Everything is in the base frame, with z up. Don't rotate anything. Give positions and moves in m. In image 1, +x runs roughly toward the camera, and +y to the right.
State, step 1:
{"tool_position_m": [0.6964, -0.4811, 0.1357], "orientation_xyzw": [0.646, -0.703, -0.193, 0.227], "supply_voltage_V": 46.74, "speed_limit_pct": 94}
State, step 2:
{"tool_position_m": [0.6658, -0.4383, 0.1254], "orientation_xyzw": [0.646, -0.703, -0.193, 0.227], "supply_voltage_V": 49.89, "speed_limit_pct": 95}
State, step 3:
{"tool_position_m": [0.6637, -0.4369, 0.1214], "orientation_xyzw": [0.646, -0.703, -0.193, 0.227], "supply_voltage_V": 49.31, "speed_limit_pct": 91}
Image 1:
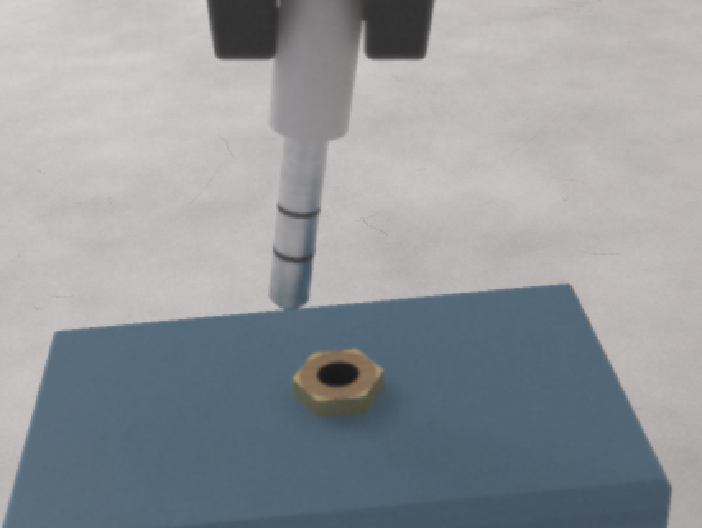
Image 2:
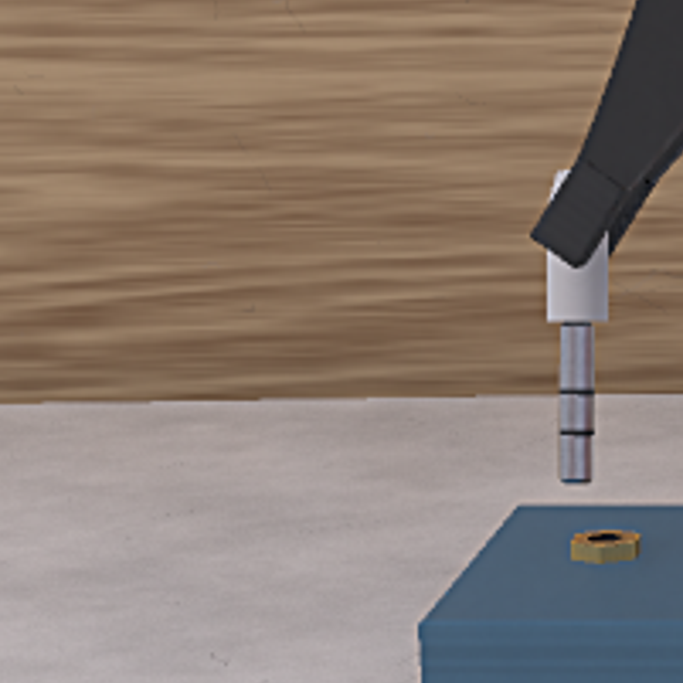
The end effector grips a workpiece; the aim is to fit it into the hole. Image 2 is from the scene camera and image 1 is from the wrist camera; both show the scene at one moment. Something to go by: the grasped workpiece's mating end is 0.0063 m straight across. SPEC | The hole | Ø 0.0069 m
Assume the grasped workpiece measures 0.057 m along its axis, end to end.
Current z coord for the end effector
0.1214

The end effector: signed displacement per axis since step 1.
[-0.0327, 0.0442, -0.0143]

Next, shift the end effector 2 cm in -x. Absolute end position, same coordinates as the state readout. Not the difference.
[0.6437, -0.4369, 0.1214]
